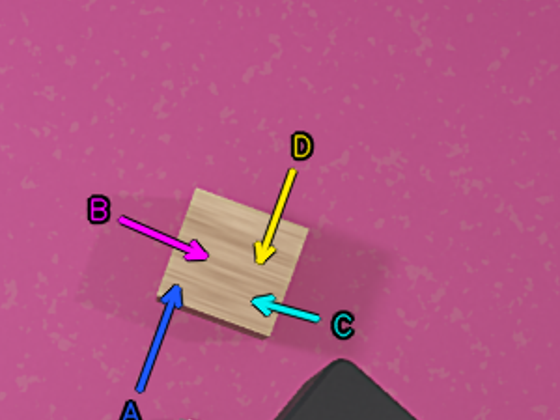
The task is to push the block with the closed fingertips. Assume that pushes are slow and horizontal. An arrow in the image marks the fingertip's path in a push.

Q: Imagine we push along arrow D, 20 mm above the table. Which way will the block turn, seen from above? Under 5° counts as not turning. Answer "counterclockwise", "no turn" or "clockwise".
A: clockwise
